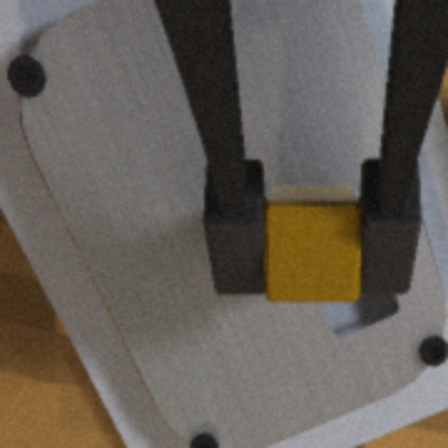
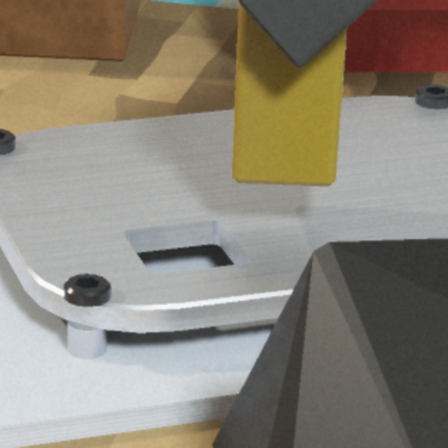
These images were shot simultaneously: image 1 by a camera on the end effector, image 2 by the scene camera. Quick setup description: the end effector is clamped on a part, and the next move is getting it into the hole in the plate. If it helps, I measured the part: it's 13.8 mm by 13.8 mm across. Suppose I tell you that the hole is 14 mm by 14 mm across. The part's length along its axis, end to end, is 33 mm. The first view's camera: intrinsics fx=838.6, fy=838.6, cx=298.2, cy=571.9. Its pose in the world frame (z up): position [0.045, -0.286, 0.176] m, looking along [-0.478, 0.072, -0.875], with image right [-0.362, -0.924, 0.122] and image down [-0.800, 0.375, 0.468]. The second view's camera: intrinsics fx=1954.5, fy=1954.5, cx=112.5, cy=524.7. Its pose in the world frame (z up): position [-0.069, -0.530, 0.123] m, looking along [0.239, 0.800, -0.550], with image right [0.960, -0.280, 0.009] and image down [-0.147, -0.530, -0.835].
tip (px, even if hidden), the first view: x=312, y=227
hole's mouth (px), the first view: x=356, y=291
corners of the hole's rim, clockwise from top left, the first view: x=309, y=271, x=378, y=241, x=401, y=312, x=335, y=340
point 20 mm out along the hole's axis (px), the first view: x=377, y=312
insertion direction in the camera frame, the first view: [-0.12, -0.47, 0.88]
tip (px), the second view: x=283, y=172
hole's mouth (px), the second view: x=186, y=246
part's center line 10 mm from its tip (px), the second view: x=287, y=98
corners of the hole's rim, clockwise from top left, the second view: x=120, y=230, x=219, y=219, x=253, y=262, x=151, y=275
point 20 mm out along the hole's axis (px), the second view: x=190, y=102
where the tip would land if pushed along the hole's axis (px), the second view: x=280, y=220
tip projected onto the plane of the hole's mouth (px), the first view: x=307, y=223

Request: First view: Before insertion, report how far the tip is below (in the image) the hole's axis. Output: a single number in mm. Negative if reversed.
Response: -12

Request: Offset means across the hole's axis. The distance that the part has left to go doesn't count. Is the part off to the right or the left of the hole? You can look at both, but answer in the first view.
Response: It's off to the left.

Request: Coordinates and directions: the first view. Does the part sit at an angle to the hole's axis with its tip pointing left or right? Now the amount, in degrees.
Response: right, 8 degrees

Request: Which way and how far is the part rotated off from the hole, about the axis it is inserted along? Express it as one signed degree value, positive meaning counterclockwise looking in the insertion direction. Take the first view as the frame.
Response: -21°

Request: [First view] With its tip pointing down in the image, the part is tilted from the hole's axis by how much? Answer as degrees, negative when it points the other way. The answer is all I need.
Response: 0
